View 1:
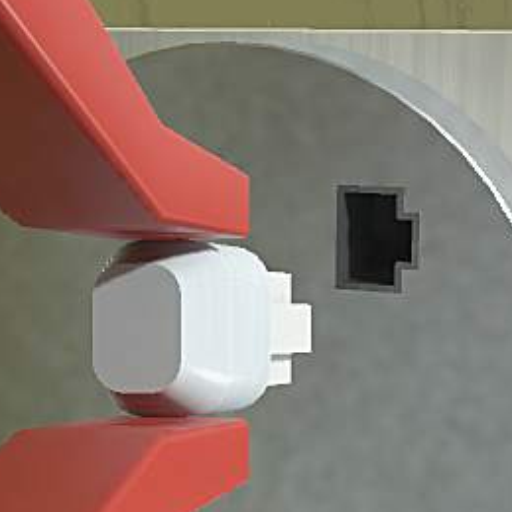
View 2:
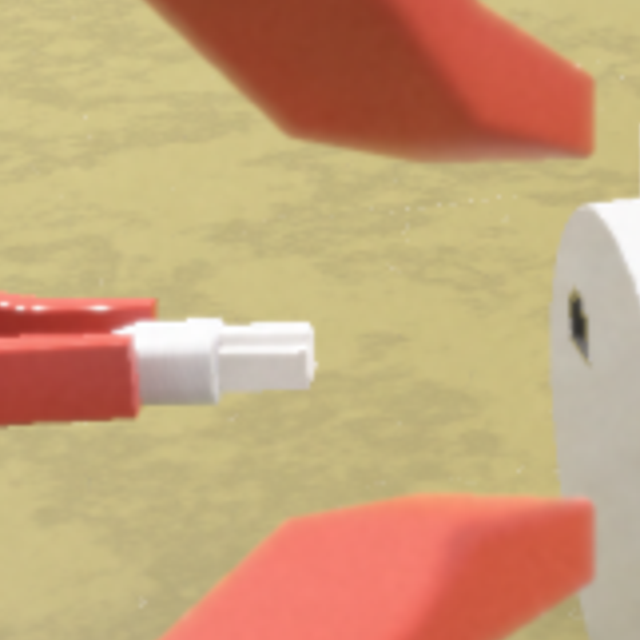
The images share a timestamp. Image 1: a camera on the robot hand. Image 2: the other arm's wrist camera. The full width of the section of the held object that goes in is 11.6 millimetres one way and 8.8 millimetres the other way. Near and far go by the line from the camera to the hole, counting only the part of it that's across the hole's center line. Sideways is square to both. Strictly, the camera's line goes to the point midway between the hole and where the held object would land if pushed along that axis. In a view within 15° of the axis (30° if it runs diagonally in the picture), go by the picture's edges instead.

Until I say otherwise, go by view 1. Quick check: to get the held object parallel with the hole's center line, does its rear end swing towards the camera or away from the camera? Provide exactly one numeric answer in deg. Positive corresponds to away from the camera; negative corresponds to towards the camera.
+7
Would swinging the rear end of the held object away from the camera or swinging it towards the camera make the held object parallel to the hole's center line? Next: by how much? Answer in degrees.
Away, 7 deg
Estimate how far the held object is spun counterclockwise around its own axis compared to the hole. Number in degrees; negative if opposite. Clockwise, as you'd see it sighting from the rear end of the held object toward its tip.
+4
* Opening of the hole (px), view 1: (369, 238)
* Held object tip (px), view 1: (262, 328)
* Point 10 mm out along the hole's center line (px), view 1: (347, 249)
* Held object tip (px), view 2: (311, 359)
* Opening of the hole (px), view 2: (579, 328)
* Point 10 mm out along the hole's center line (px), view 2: (521, 334)
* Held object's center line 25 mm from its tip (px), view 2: (162, 363)
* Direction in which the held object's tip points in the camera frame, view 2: [1.00, -0.03, 0.01]
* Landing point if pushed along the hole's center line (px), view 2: (583, 327)
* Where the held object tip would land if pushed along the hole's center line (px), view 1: (378, 264)
